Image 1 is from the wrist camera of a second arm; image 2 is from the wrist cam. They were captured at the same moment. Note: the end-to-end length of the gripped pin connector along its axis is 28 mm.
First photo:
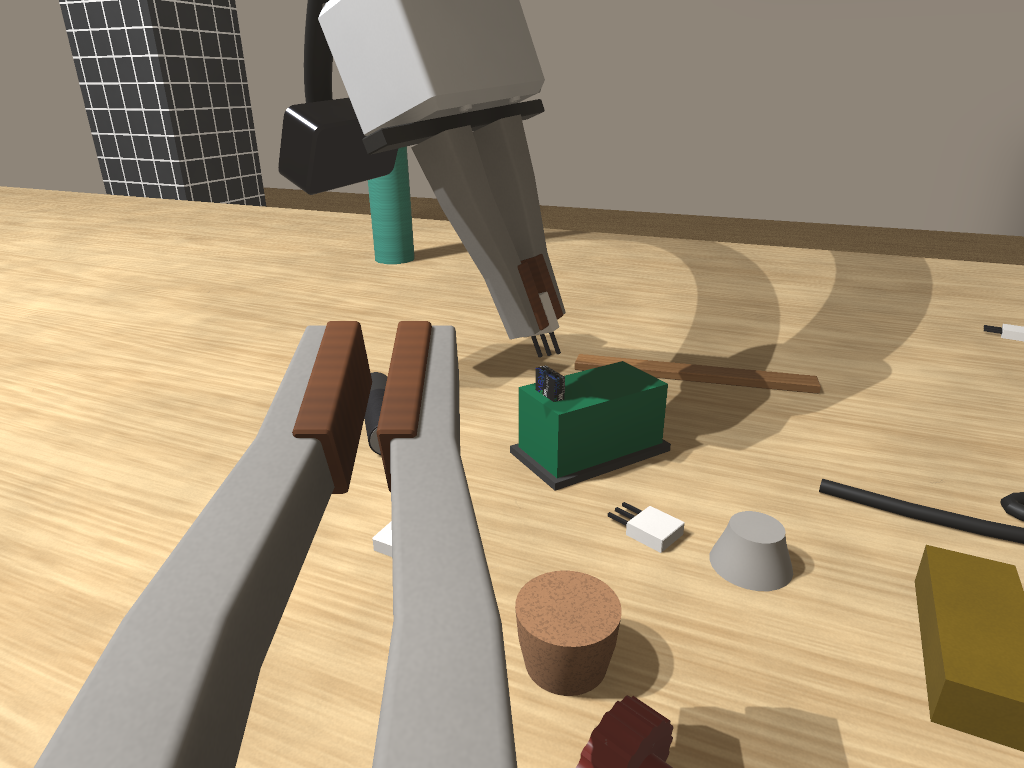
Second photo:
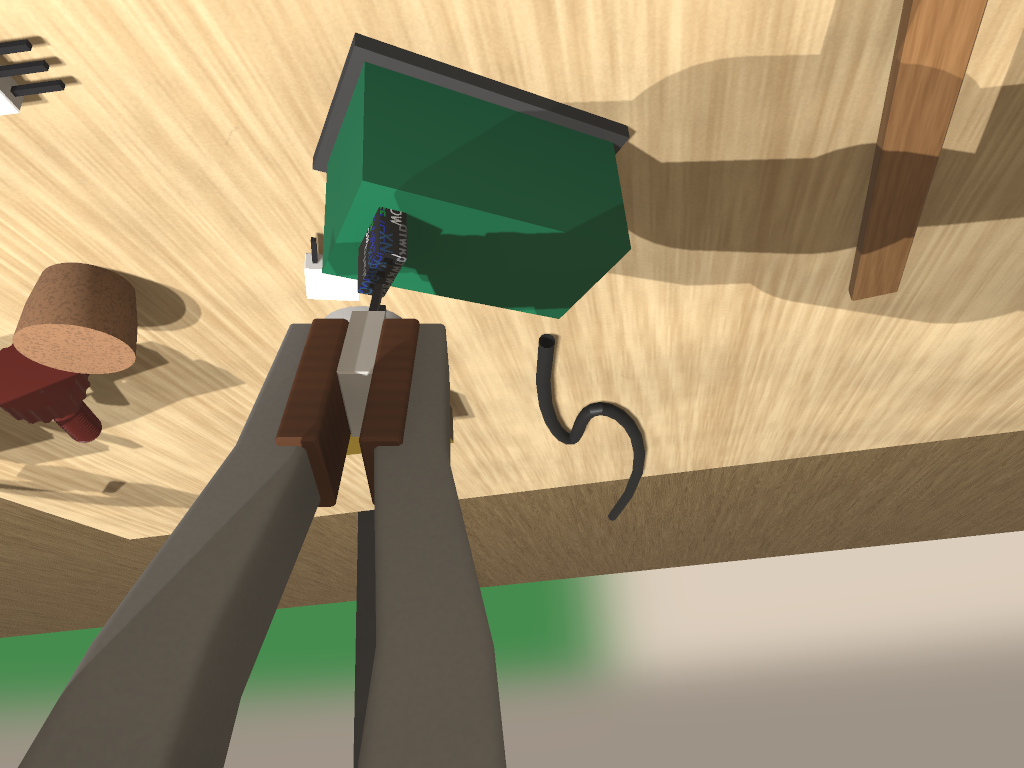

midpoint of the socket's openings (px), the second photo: (381, 275)
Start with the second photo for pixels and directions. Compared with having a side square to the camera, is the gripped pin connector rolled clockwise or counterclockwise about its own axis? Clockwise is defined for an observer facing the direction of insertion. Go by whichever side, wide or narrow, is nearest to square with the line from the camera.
counterclockwise
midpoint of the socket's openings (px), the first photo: (550, 372)
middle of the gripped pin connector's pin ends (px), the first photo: (549, 355)
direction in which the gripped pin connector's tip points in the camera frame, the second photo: [0.00, -0.69, 0.72]
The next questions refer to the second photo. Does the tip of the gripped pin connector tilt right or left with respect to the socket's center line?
right
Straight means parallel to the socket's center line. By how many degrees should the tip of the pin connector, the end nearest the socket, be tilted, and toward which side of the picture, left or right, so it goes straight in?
7° to the left
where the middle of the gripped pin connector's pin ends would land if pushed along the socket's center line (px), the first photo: (549, 371)
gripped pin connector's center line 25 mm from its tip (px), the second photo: (364, 394)
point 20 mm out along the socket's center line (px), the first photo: (551, 330)
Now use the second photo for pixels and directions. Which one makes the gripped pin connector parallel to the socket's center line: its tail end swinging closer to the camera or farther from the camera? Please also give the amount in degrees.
farther, 20°
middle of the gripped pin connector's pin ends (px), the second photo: (382, 307)
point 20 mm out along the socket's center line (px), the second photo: (380, 361)
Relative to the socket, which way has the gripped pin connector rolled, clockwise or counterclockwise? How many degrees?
counterclockwise, 26°
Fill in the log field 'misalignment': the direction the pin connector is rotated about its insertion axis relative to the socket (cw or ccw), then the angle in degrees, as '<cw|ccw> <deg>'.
ccw 26
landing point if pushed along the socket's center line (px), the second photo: (382, 273)
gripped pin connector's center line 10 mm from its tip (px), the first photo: (542, 334)
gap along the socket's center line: 8.2 mm
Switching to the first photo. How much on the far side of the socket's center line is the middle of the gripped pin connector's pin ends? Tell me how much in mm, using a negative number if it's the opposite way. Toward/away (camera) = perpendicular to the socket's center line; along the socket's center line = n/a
0.6
